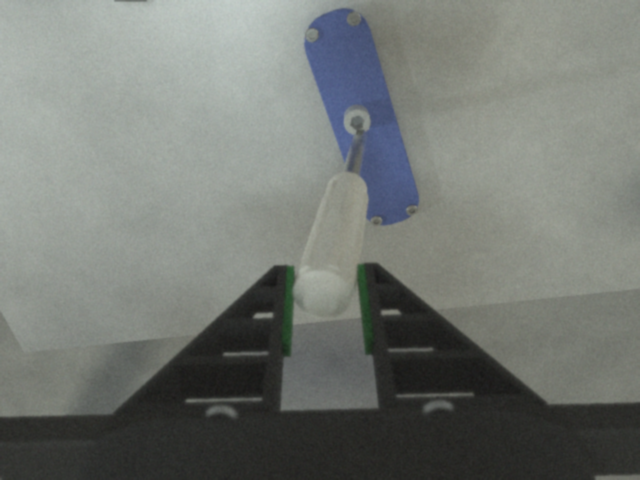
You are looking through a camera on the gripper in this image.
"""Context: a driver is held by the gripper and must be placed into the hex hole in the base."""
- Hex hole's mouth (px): [357, 122]
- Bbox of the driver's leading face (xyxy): [353, 129, 367, 141]
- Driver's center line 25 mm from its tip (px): [356, 152]
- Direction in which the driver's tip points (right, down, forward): [0.14, -0.47, 0.87]
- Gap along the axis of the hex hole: 5.0 mm
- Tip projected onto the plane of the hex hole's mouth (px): [360, 131]
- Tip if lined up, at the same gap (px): [357, 126]
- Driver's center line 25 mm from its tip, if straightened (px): [363, 154]
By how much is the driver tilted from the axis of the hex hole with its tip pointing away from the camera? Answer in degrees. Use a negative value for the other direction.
2
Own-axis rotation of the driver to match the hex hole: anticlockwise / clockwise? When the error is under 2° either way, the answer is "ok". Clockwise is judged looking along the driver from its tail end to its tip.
Anticlockwise
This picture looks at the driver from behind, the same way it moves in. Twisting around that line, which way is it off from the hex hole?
Clockwise.
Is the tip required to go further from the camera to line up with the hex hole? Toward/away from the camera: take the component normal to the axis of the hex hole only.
No
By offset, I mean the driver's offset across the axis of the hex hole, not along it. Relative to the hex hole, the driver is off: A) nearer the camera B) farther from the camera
B
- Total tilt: 7°
